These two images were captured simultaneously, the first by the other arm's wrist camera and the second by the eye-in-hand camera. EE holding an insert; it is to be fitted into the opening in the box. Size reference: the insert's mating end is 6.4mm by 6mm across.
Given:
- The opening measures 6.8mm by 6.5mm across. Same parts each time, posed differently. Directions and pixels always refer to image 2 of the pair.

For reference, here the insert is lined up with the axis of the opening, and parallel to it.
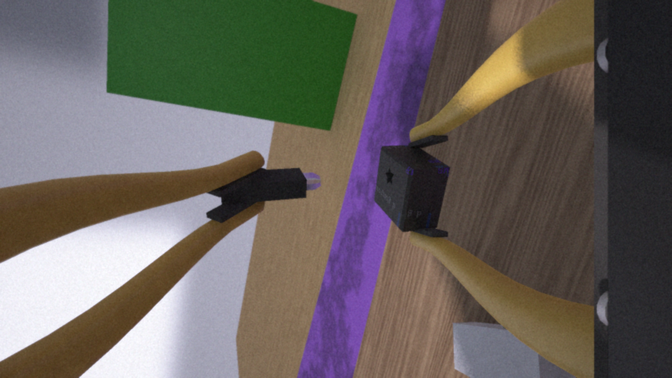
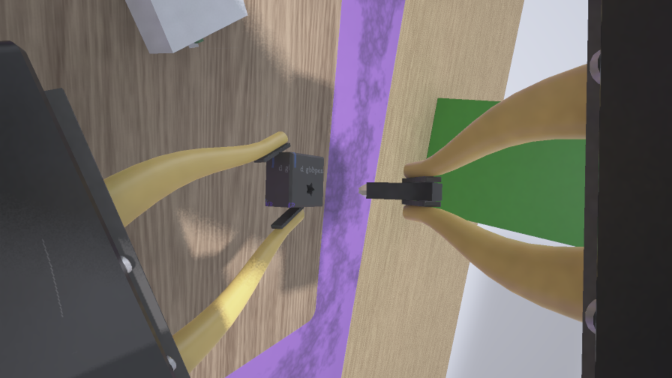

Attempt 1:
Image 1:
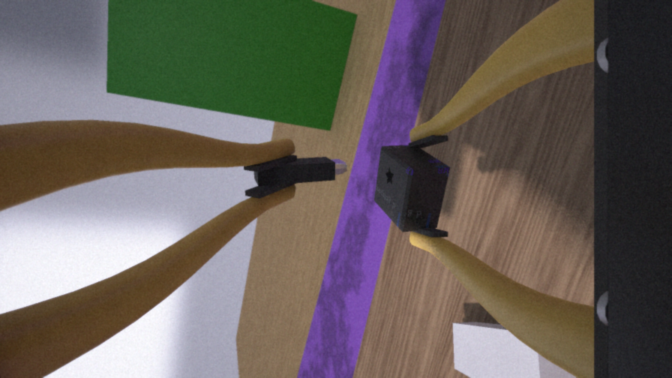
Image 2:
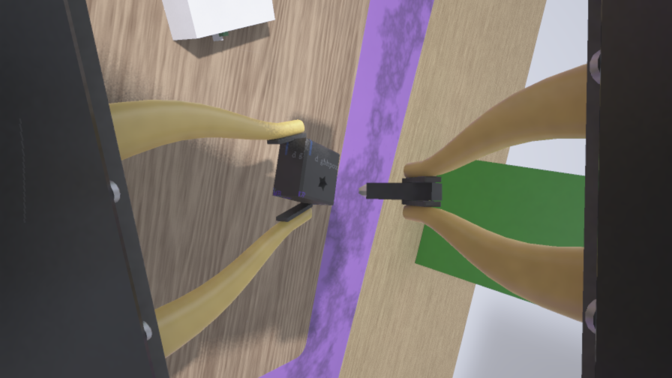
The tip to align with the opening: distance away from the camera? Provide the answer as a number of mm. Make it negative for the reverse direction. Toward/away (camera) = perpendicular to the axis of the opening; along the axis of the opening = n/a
-6.7
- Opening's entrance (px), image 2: (322, 183)
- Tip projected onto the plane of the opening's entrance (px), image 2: (331, 190)
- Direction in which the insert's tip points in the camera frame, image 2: [-0.81, -0.01, 0.58]

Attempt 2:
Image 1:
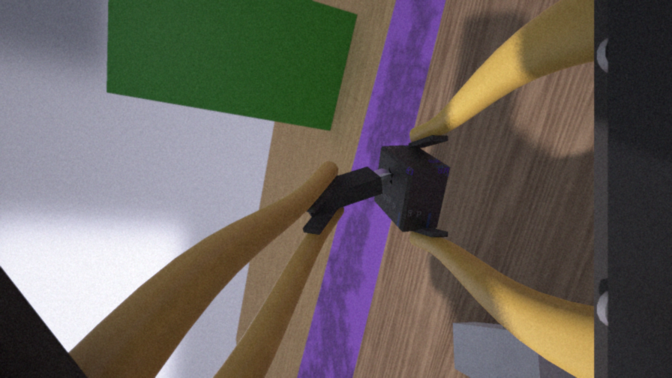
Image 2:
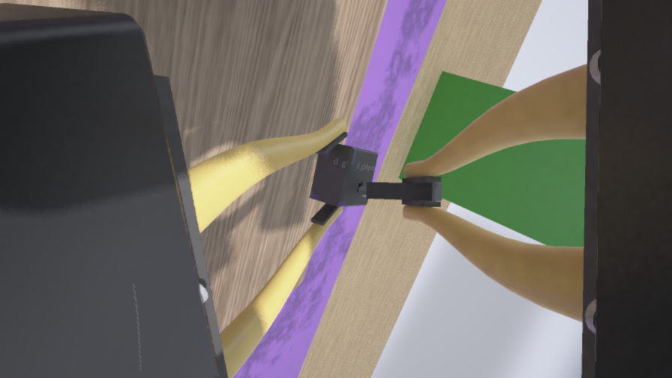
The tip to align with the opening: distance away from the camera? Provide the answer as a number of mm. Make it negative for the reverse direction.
0.6
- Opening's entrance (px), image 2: (360, 187)
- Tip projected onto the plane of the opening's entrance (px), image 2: (359, 190)
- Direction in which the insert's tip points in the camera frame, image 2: [-0.82, -0.01, 0.57]

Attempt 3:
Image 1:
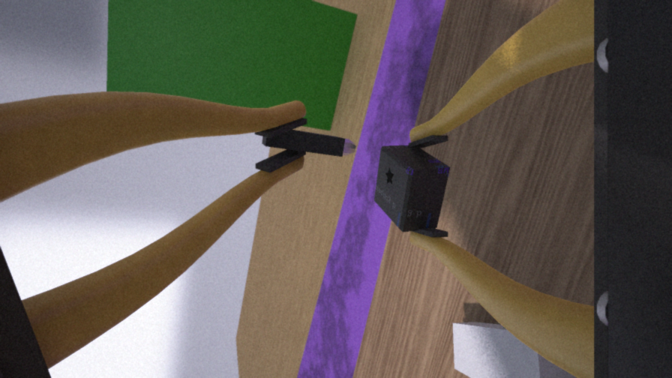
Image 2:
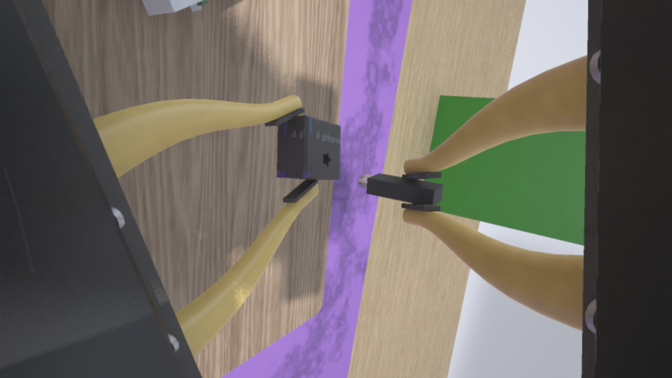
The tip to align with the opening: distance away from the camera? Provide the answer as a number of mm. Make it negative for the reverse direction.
-7.6
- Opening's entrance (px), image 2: (326, 159)
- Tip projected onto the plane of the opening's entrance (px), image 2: (336, 180)
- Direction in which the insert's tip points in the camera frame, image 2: [-0.84, -0.18, 0.52]
